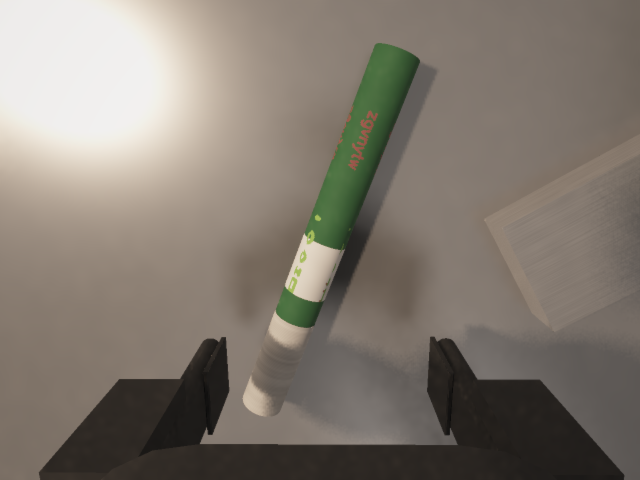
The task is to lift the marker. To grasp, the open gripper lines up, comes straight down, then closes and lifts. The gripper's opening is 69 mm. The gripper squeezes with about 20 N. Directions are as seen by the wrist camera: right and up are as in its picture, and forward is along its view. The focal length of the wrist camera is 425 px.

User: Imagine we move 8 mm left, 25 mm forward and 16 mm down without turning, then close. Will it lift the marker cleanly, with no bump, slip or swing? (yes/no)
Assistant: yes

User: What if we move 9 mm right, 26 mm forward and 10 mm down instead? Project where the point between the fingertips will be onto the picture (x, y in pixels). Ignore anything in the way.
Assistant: (348, 370)

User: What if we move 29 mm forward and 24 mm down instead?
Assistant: (326, 402)

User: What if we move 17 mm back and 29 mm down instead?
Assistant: (328, 475)

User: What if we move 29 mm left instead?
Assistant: (244, 364)

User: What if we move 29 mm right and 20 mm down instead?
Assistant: (410, 422)
